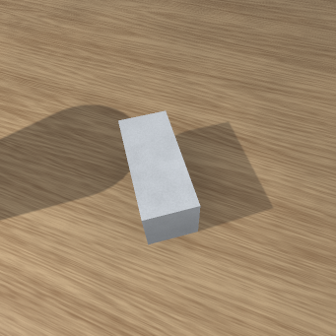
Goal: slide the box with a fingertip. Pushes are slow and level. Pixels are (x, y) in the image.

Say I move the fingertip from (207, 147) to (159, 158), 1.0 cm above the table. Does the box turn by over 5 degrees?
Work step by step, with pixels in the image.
In the image, it goes mostly left.
The center of mass is at (157, 174). Projected to the push's height, it's at (157, 180).
The push's line passes above the center of mass.
Pushing left, above the center of mass, turns it counterclockwise.
Answer: Yes
